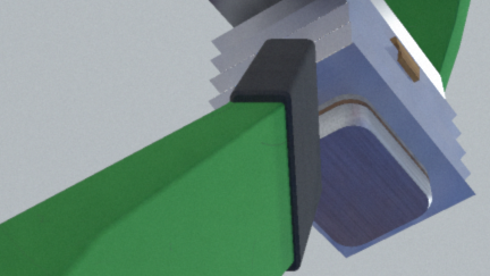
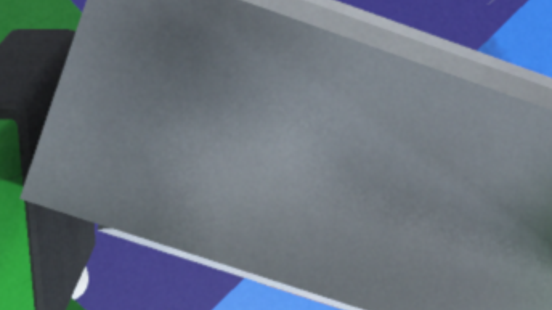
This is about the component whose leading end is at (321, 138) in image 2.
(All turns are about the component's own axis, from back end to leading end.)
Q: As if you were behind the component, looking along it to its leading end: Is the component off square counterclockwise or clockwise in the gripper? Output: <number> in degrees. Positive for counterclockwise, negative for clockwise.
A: -19
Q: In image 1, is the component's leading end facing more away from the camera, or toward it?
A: Toward
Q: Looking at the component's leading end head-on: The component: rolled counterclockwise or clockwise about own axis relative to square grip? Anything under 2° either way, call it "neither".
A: Counterclockwise
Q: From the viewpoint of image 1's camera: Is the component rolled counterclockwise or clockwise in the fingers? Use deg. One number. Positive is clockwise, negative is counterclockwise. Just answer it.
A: -19
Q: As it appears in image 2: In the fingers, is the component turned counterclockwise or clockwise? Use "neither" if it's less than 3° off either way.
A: Clockwise
